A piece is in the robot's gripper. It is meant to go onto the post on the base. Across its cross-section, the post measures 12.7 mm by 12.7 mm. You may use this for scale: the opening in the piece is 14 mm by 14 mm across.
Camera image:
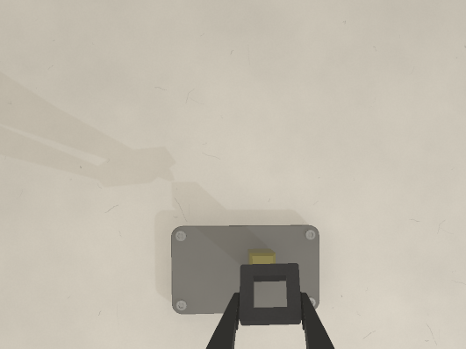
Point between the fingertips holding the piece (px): (270, 295)
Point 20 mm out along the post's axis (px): (265, 271)
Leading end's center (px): (270, 296)
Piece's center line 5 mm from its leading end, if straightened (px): (271, 298)
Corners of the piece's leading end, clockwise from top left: (241, 270), (298, 269), (301, 324), (240, 325)

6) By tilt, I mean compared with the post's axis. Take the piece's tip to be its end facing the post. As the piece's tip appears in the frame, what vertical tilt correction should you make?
Tip tilted up
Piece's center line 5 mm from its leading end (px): (269, 292)
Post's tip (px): (262, 266)

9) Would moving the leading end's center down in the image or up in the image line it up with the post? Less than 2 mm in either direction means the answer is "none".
Up

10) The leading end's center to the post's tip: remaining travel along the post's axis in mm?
Unclear from nearly end-on: roughly 19 to 40 mm. A side view would help.
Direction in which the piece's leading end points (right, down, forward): [0.02, 0.50, 0.87]
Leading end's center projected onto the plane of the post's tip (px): (266, 288)
